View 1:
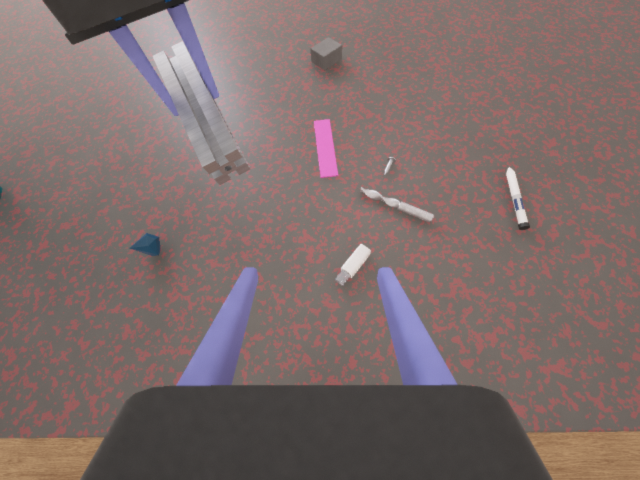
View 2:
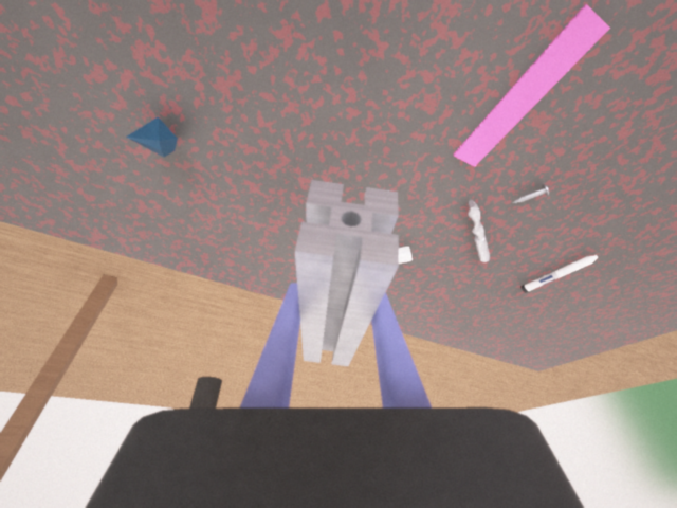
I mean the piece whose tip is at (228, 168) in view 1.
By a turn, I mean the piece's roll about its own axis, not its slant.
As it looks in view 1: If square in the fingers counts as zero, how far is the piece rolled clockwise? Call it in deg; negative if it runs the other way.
-6
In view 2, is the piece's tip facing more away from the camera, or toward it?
Away
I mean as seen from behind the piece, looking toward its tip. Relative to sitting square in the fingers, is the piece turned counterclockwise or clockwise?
Clockwise
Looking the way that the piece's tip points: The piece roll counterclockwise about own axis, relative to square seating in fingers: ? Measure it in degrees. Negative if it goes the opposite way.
-6
